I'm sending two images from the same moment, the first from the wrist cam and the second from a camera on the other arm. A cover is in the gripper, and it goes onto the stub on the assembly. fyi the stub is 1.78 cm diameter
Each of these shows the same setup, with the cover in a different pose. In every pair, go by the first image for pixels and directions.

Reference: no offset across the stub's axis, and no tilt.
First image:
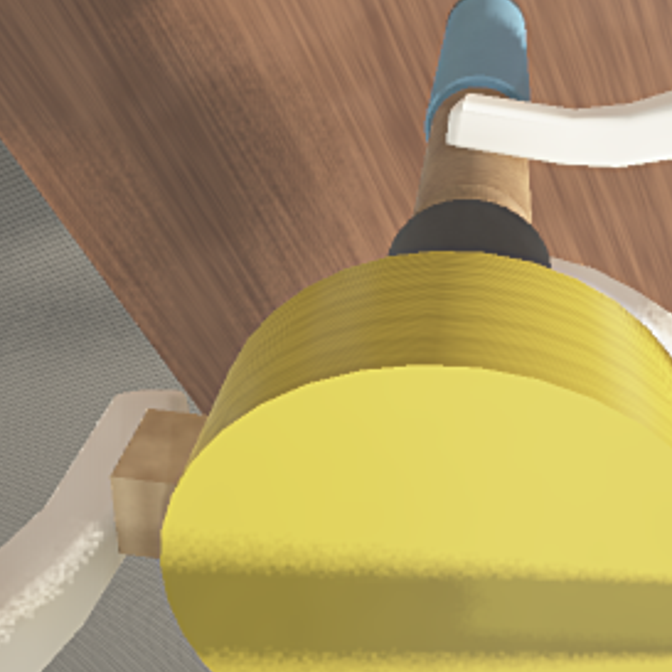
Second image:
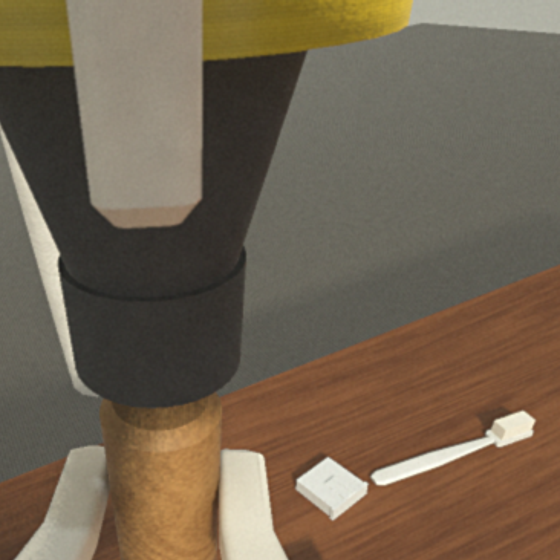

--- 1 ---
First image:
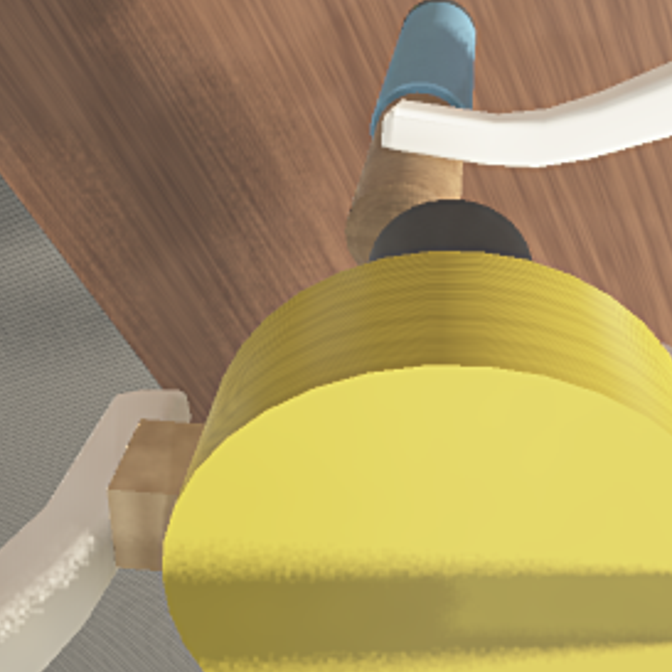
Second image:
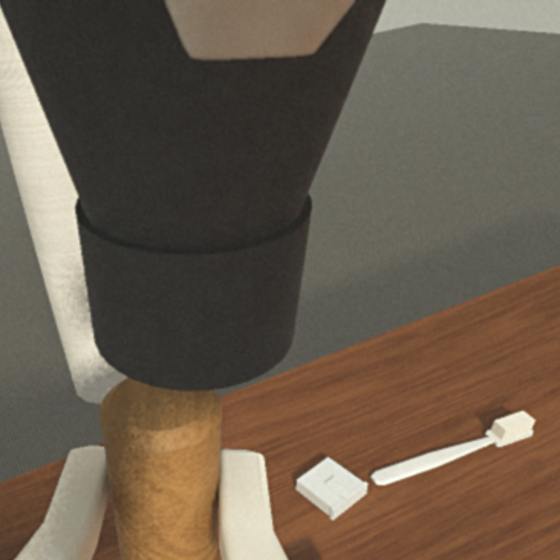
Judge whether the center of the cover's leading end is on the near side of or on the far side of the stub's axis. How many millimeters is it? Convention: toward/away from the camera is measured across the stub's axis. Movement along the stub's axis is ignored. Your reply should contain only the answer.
Near side, 5 mm
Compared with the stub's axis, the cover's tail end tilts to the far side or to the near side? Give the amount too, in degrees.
Near side, 0.3°
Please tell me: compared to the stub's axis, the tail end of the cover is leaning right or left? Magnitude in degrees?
Right, 2.1°
